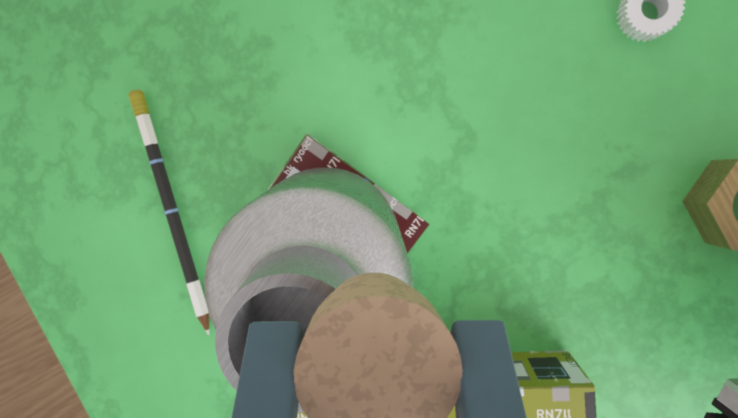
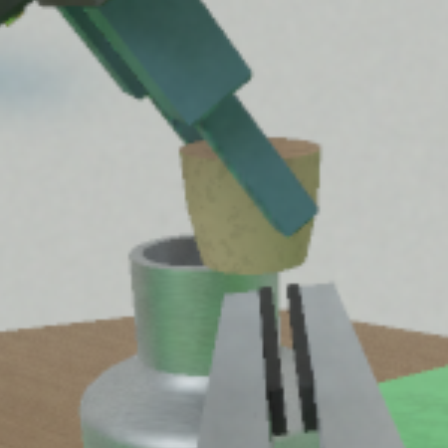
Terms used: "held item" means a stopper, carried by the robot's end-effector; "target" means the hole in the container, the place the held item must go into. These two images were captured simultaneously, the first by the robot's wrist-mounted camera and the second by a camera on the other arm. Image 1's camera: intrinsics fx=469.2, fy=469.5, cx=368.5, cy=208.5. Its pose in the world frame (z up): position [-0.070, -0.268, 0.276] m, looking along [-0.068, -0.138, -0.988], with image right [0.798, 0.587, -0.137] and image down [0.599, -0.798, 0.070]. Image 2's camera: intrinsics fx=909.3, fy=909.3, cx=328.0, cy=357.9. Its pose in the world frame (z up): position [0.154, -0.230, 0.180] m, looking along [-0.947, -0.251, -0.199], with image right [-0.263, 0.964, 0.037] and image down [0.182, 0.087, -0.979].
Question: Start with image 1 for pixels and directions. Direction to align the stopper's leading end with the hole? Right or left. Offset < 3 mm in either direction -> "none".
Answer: Left
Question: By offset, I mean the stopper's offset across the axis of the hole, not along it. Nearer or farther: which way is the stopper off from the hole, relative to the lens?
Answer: Nearer
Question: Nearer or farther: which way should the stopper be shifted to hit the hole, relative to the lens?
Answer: Farther
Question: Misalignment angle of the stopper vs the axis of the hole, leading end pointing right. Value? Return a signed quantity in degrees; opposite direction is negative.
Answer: -1.0
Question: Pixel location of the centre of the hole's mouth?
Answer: [289, 345]
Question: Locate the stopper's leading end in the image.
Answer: [373, 320]
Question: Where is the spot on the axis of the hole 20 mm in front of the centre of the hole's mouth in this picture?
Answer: [275, 386]
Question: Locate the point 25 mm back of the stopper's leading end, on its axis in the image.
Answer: [377, 370]
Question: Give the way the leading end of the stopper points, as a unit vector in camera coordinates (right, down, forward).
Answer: [-0.02, -0.18, 0.98]
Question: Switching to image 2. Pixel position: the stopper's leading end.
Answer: [254, 259]
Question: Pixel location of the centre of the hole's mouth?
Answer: [203, 250]
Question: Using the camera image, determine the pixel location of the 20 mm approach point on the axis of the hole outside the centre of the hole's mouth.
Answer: [199, 175]
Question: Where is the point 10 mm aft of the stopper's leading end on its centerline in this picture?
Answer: [253, 219]
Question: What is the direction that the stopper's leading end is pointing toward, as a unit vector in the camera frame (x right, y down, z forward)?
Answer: [0.00, 0.93, 0.38]
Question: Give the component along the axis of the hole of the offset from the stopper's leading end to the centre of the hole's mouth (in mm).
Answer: 2.2 mm
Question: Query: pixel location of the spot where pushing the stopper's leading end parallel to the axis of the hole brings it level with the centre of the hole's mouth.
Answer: [254, 267]
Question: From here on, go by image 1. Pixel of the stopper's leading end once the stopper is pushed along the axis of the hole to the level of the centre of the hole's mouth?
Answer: [373, 317]
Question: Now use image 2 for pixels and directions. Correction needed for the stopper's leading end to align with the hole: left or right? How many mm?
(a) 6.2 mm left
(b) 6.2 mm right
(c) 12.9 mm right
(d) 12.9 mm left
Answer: d
